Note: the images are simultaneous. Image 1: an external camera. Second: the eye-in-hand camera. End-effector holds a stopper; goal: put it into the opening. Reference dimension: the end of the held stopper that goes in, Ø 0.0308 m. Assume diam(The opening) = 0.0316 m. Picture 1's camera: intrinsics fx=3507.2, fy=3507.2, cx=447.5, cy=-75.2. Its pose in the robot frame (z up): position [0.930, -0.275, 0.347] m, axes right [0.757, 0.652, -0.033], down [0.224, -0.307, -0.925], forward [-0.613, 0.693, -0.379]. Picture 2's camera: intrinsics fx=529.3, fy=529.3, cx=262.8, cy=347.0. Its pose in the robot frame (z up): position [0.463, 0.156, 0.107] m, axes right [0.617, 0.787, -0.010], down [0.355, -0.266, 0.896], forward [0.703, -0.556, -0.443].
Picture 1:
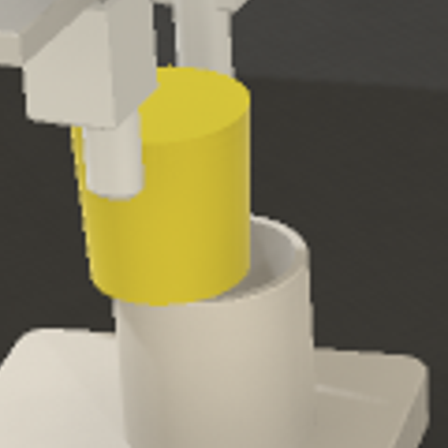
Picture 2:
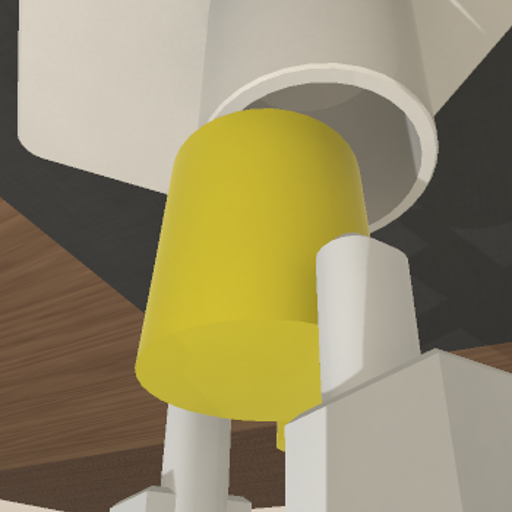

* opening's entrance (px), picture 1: x=209, y=256
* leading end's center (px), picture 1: x=170, y=267
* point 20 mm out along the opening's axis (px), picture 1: x=203, y=158
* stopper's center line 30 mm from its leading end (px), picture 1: x=160, y=118
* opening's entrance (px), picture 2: x=314, y=174
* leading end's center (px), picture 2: x=265, y=187
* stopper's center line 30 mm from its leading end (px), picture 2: x=263, y=360
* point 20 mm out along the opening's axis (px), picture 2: x=319, y=285
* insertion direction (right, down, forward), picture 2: [0.01, -0.90, 0.44]
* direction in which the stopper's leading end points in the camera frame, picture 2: [0.01, -0.90, 0.44]
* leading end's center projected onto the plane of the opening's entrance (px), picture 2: x=265, y=186
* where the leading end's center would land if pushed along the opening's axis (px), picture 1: x=170, y=267
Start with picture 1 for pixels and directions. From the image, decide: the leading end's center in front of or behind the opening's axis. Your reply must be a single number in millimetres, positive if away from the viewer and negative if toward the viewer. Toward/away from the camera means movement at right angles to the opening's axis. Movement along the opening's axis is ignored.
-3.3
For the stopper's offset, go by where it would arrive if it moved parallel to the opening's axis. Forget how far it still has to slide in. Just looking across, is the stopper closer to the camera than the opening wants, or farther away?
closer
